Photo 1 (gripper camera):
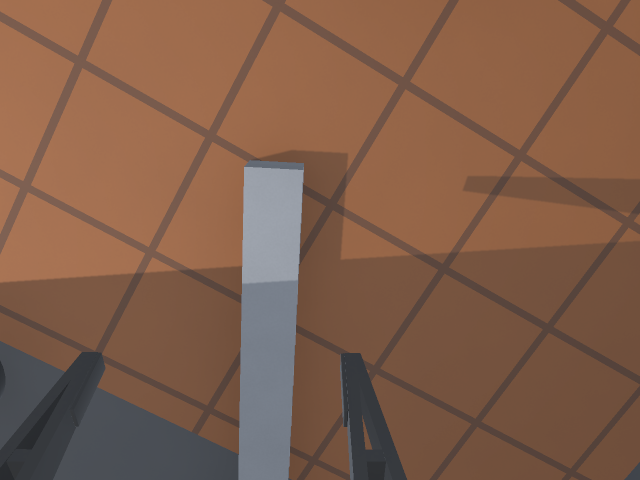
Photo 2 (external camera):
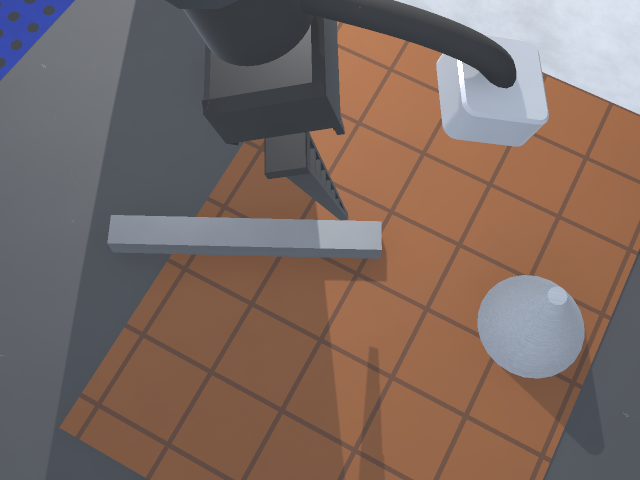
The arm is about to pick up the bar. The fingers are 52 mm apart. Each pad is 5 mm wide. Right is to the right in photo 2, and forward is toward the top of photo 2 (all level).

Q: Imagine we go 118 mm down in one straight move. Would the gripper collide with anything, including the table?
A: Yes
